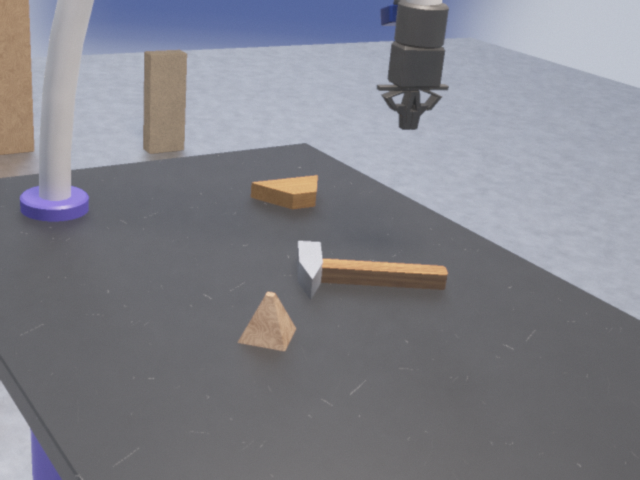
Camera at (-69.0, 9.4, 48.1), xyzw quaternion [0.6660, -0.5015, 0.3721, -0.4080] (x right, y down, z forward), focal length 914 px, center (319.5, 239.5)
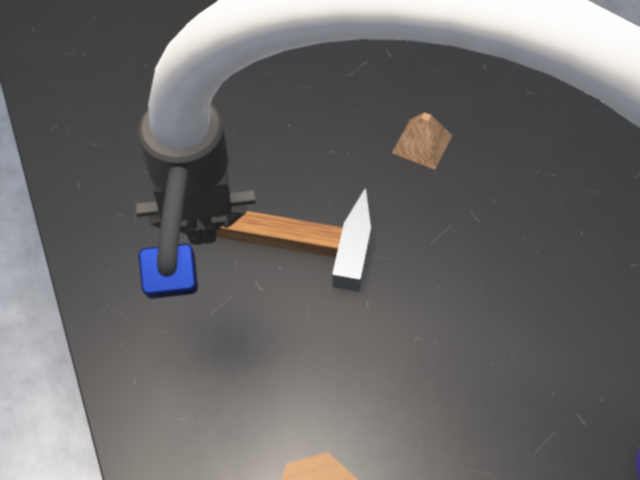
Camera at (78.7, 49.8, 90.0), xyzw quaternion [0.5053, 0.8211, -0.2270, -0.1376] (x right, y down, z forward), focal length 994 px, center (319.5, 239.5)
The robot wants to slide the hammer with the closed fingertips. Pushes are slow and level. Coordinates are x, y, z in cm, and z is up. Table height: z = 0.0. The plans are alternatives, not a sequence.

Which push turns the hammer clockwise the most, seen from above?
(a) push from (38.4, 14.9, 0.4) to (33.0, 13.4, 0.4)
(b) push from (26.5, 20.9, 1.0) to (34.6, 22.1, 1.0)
(a)

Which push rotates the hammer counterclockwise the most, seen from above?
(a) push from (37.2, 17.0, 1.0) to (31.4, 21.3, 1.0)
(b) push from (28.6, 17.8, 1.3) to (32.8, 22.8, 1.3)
(b)

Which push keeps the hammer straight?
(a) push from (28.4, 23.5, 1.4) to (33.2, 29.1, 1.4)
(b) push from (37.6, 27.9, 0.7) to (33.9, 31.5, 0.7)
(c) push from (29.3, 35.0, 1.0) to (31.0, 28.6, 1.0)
(c)

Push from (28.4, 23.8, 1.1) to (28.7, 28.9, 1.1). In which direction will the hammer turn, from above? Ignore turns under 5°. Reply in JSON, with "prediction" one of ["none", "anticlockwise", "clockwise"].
{"prediction": "clockwise"}

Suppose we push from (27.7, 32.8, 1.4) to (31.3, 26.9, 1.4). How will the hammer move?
It slides, and turns counterclockwise by about 35° (seen from above).
